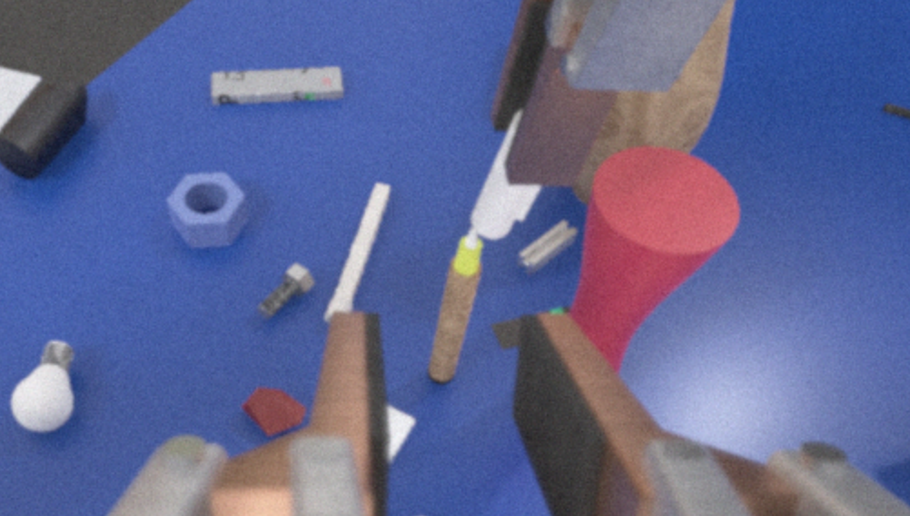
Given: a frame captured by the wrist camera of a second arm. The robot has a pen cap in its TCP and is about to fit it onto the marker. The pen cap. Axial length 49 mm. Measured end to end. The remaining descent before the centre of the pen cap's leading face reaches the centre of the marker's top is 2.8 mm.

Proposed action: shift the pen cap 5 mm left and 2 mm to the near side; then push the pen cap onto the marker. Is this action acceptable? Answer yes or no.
No. Swing the pen cap's upper end 7° left and 8° to the far side, pivoting on its bottom. Then make that move, and slide it straight on.

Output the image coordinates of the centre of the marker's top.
(474, 228)

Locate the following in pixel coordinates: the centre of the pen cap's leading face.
(490, 221)

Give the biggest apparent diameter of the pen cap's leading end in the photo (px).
40 px

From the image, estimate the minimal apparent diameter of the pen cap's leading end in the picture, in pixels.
33 px

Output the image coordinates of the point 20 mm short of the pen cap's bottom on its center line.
(507, 187)

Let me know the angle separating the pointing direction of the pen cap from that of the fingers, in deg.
11°

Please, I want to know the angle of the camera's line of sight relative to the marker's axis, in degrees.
42°

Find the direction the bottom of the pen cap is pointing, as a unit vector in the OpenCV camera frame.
[-0.11, 0.40, 0.91]

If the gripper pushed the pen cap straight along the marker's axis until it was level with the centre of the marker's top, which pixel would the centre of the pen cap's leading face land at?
(489, 227)

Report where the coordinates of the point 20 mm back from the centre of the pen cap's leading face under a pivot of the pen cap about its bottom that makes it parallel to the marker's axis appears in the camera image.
(501, 179)

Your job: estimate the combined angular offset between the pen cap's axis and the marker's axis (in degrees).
10°
